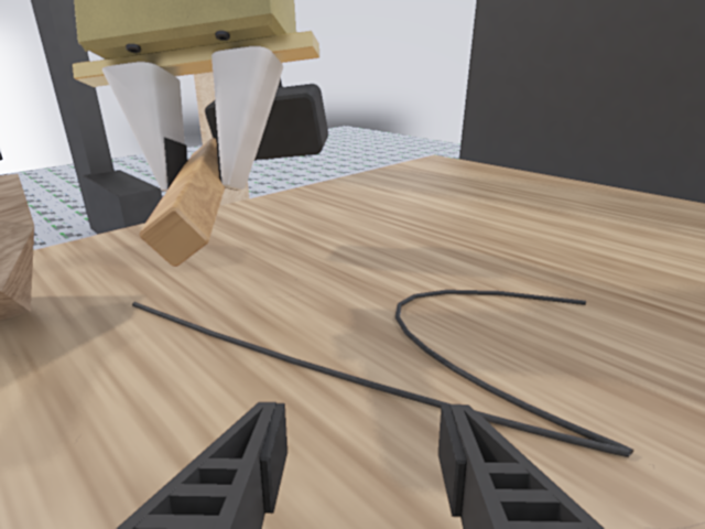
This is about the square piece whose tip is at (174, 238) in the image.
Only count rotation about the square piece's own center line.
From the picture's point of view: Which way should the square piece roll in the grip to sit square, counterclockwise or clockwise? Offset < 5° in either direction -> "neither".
Clockwise
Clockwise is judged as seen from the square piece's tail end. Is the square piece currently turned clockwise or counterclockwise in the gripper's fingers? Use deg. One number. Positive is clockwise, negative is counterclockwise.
28
